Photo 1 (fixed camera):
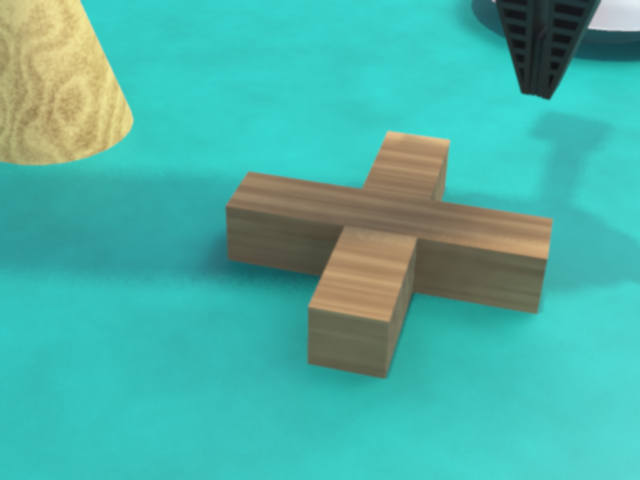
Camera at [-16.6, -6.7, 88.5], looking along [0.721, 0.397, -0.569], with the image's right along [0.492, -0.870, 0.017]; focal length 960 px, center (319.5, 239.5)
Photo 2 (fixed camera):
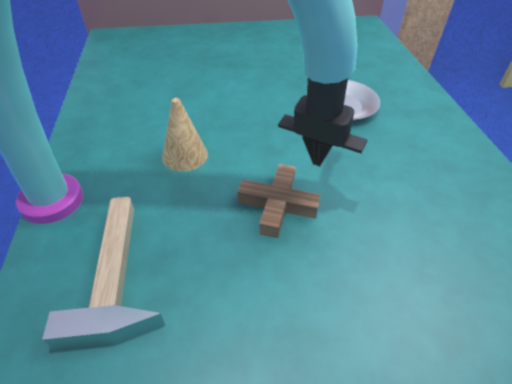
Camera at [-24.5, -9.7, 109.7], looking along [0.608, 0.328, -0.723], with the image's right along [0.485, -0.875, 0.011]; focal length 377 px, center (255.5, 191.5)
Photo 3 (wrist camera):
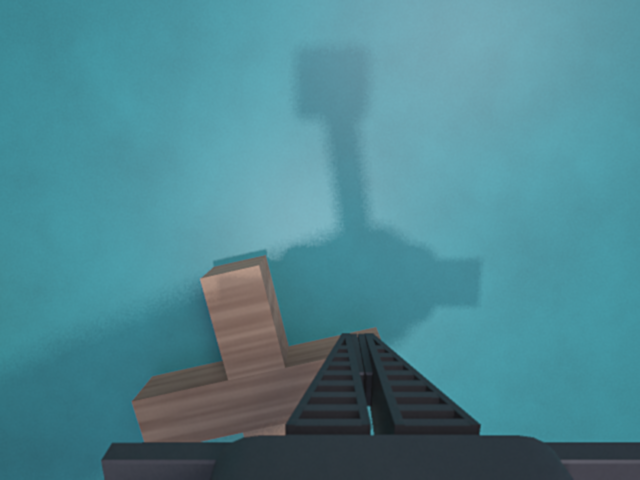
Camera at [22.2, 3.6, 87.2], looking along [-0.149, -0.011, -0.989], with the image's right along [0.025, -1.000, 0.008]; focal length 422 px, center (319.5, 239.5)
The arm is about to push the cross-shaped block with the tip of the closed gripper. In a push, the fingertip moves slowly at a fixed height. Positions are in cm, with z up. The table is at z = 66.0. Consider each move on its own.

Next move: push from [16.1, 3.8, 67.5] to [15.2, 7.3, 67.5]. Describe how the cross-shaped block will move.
It slides, and turns counterclockwise by about 20° (seen from above).

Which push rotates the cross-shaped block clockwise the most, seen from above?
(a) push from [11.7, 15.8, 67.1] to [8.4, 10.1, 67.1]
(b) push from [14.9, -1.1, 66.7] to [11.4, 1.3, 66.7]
(b)

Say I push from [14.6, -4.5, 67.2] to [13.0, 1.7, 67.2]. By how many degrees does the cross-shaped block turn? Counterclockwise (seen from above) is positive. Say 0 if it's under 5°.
0

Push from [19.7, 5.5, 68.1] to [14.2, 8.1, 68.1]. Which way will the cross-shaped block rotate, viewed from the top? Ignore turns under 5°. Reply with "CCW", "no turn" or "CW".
CCW

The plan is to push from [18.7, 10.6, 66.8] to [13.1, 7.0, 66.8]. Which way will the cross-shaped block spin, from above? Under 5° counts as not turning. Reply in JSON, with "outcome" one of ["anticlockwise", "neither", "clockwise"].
{"outcome": "clockwise"}
